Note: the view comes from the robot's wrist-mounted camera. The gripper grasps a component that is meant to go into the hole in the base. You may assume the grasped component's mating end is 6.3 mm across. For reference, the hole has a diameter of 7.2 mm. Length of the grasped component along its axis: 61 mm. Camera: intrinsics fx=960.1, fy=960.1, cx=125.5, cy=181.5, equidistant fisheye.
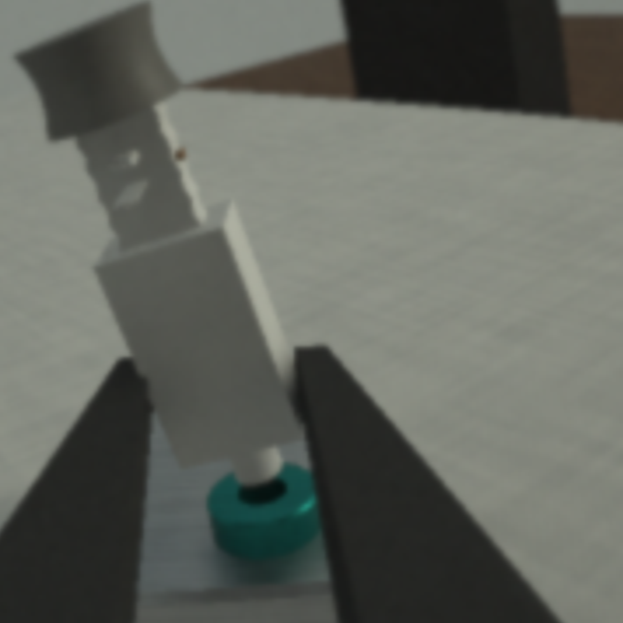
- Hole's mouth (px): (262, 491)
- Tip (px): (259, 470)
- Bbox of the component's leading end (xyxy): [237, 456, 282, 485]
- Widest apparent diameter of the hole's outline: 51 px
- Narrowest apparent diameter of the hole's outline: 27 px
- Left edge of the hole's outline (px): (236, 495)
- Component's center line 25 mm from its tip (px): (193, 306)
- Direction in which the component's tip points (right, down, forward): [0.37, 0.91, 0.20]
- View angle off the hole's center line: 57°
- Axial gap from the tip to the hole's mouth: 7 mm
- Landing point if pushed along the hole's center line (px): (267, 512)
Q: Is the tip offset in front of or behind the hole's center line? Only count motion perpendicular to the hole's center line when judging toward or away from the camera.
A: In front
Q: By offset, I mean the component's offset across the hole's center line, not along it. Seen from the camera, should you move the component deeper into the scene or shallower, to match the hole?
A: Deeper
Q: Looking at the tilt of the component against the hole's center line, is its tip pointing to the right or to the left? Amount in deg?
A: 10° right
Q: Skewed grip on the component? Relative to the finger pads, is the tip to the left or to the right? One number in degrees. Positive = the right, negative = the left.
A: 17
